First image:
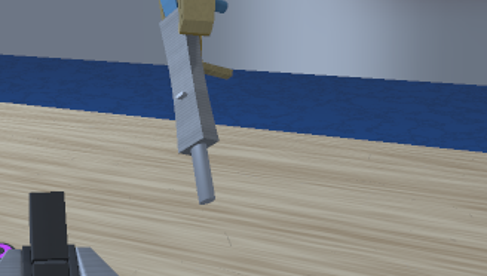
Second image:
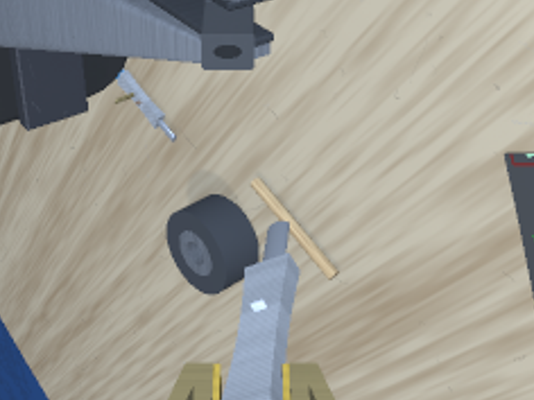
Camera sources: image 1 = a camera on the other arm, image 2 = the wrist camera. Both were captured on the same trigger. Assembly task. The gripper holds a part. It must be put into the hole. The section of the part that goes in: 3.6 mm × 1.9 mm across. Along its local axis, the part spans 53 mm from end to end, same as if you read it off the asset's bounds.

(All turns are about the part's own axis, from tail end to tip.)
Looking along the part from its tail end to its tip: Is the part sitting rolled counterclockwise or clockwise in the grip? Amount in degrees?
28° counterclockwise
